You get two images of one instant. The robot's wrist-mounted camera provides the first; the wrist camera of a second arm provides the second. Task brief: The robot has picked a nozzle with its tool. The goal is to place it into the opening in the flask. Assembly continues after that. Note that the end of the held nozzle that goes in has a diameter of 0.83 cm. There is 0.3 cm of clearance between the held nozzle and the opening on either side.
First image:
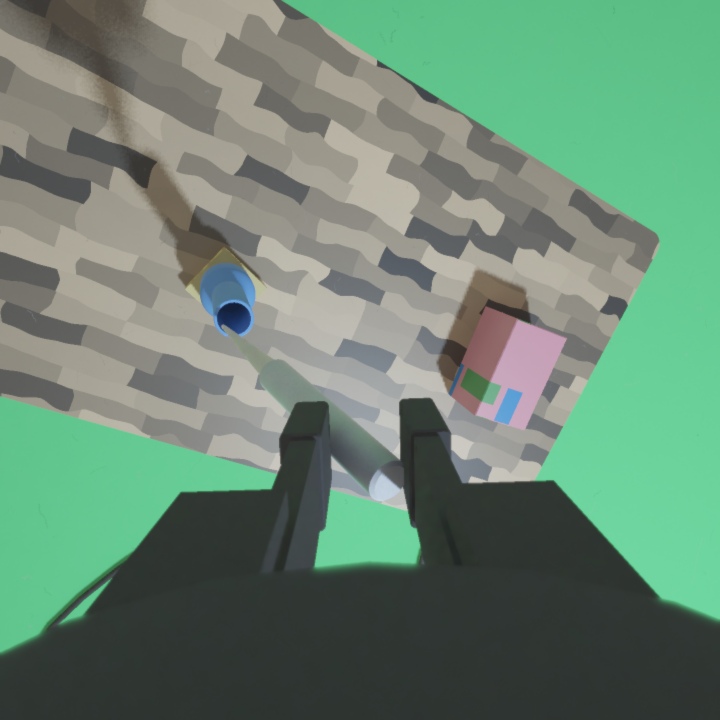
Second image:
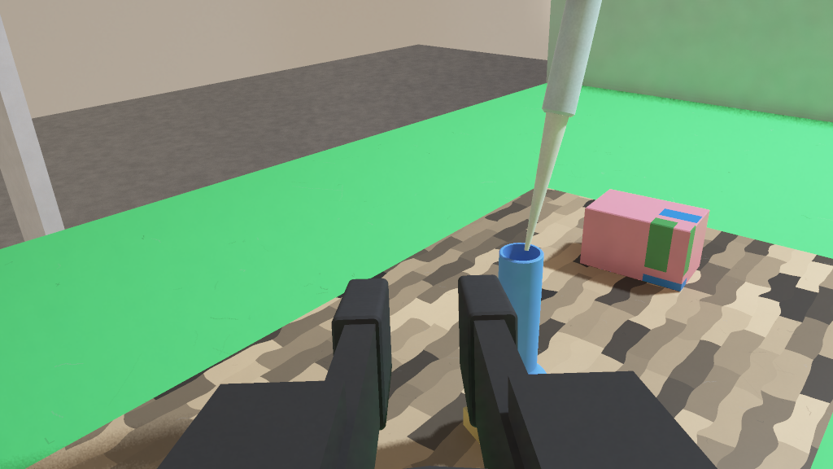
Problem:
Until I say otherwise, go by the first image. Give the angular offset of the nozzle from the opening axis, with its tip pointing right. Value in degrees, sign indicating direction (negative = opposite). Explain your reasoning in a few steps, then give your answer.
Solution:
Tip at (223, 326)
50 mm back along its center line: (273, 373)
If it were straight, that would be at (228, 359)
The difference has a component of 44.9 px right
At about 2.97 px/mm, that's 44.9 / 2.97 = 15.1 mm
Its tail end leans asin(15.1 / 50) = 18° that way, so its tip points left
Final answer: -18
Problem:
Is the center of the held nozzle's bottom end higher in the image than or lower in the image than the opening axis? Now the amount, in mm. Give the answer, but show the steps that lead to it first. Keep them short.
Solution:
Tip at (223, 326), opening at (234, 318)
Gap along the axis ≈ 3.4 mm
Pushed straight in, it lands at (222, 324)
Its miss has a component of 5.3 px down in the image
Scale that way ≈ 2.3 px/mm
Offset = 5.3 / 2.3 = 2.3 mm
Final answer: Lower, 2.3 mm
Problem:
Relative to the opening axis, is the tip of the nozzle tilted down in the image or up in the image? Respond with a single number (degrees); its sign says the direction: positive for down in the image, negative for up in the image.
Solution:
-8
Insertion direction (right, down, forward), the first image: [-0.26, -0.29, 0.92]
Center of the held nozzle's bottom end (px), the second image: (526, 250)
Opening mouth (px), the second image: (521, 252)
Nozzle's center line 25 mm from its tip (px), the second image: (541, 184)
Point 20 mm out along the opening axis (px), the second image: (523, 203)
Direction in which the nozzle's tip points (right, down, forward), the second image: [-0.19, 0.96, 0.18]
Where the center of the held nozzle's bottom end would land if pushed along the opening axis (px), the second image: (525, 258)
